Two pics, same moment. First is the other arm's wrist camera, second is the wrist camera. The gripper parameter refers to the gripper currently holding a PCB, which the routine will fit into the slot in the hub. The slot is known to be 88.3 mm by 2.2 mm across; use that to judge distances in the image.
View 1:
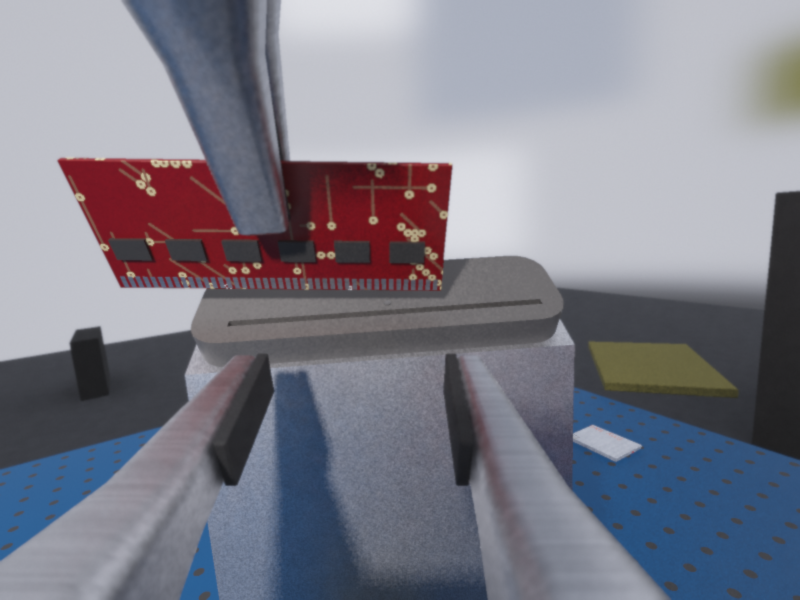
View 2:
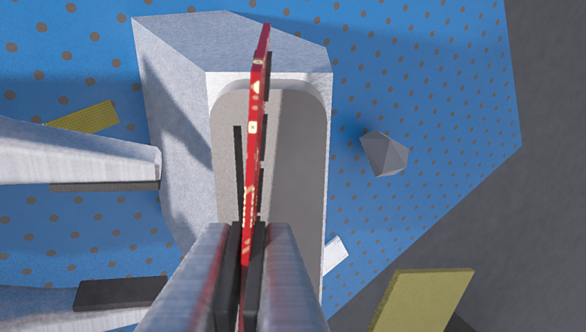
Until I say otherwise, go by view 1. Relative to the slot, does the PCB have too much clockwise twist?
Yes.

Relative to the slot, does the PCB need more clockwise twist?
No.

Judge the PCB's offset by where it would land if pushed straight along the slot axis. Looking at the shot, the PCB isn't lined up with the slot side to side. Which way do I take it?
Right

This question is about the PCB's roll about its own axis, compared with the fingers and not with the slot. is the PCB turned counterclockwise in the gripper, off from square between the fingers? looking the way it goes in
no

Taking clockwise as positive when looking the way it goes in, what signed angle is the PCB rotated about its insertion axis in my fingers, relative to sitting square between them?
5°

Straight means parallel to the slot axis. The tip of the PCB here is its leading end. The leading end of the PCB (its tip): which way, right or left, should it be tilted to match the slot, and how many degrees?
Right, 2°

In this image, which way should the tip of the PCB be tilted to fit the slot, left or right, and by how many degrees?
Right, 2 degrees

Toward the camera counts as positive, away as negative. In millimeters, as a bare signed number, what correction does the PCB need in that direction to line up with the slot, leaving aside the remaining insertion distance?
8.4
